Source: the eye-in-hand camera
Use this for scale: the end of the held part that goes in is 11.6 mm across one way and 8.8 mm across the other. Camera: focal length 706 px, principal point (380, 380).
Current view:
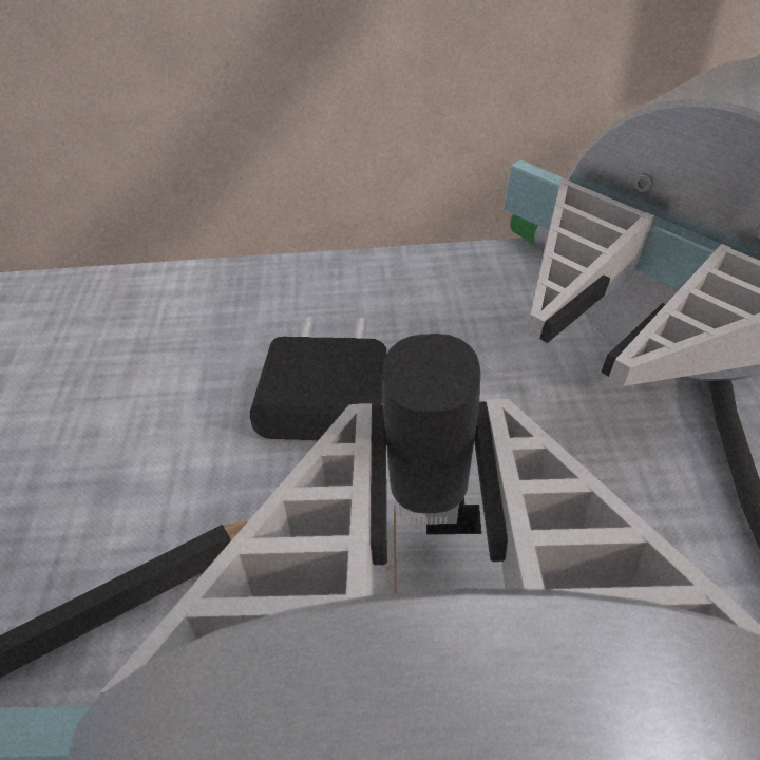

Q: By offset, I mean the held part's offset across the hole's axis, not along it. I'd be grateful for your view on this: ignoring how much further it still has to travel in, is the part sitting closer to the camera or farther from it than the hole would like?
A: closer
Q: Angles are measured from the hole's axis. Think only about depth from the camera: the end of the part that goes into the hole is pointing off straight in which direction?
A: Away from the camera
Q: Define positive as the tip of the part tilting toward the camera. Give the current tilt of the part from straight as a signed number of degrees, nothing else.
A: -4
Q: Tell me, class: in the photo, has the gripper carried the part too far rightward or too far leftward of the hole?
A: It has carried it too far leftward.
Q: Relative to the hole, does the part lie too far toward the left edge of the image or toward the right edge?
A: It lies too far toward the left edge.
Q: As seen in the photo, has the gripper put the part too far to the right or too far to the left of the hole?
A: It has put it too far to the left.
